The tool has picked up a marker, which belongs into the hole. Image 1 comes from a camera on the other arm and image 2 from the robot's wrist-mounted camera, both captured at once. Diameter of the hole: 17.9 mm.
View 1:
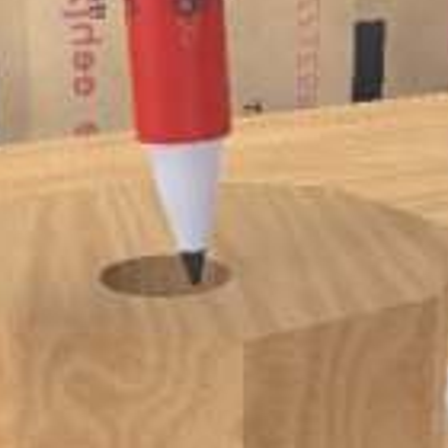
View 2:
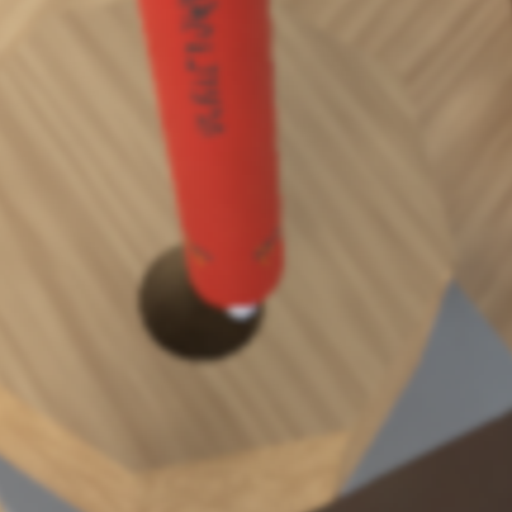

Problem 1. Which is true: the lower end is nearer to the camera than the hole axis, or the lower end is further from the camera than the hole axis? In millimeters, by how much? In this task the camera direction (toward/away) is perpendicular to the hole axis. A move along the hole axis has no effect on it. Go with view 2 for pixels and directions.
Nearer, 1.9 mm
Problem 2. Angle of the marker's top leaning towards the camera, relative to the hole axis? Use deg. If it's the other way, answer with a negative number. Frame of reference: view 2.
0
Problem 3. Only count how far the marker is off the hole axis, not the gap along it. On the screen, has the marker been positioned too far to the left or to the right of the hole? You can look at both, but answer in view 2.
It has been positioned too far to the right.
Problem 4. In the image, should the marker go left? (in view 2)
Yes
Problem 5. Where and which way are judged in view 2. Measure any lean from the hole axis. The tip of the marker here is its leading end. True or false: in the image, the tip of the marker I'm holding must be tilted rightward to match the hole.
False
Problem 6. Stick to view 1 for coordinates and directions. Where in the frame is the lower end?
[195, 283]
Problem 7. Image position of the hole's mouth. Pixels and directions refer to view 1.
[165, 275]
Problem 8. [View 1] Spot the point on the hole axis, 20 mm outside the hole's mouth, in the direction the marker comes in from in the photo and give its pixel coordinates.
[161, 126]
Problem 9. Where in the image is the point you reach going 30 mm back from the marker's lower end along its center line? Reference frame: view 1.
[177, 51]
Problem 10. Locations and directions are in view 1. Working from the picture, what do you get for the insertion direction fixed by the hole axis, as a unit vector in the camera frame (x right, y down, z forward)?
[0.02, 0.92, 0.39]
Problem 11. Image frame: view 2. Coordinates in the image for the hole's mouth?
[202, 300]
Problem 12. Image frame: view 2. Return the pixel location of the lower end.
[242, 314]
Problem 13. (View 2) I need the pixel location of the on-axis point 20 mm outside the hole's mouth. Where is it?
[202, 246]
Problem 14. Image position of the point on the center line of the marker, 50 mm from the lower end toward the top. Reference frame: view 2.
[224, 165]
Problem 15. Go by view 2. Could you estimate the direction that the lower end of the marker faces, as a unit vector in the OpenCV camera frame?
[0.09, 0.48, 0.87]
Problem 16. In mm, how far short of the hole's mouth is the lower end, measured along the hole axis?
0.2 mm
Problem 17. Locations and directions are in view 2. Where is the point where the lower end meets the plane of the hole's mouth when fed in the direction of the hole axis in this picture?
[242, 315]
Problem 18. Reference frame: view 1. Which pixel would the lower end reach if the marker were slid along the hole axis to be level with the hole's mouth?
[195, 285]
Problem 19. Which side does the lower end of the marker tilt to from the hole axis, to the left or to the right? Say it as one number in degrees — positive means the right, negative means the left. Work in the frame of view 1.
3
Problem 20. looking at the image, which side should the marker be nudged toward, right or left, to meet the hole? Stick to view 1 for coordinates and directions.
left
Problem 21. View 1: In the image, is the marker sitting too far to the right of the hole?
Yes
